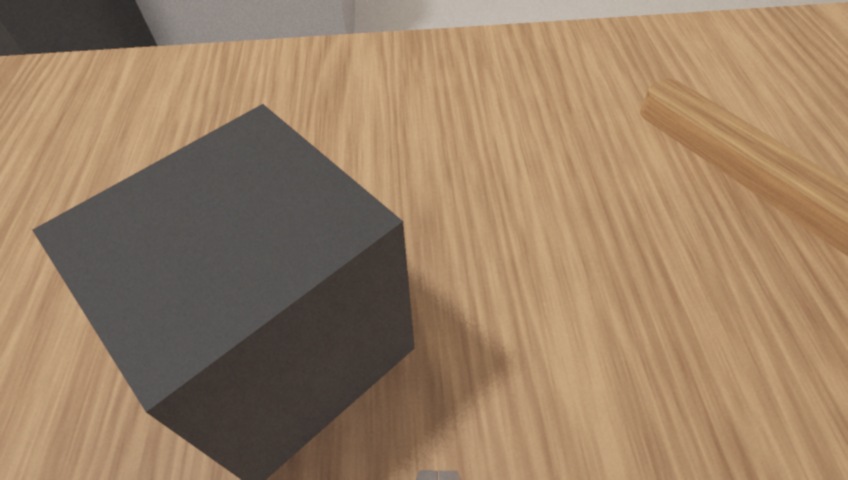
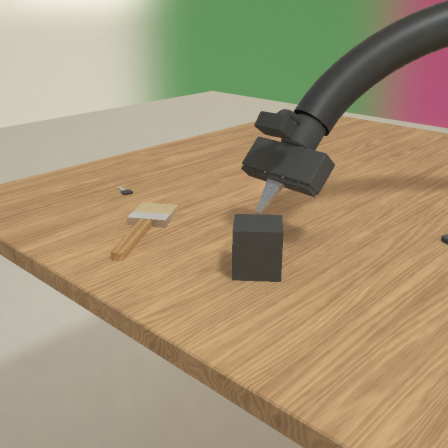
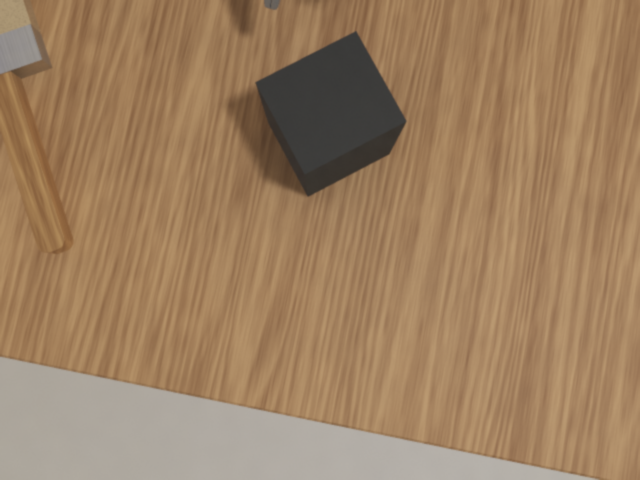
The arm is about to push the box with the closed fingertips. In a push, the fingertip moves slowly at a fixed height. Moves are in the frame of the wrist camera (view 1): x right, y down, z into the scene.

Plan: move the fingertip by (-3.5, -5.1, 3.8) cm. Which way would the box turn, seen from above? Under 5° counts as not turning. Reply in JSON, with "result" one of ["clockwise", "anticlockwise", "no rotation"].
{"result": "anticlockwise"}

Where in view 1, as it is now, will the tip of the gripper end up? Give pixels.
(300, 220)

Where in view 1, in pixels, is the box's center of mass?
(258, 300)

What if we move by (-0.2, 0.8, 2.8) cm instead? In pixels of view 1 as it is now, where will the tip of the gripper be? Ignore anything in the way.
(427, 461)
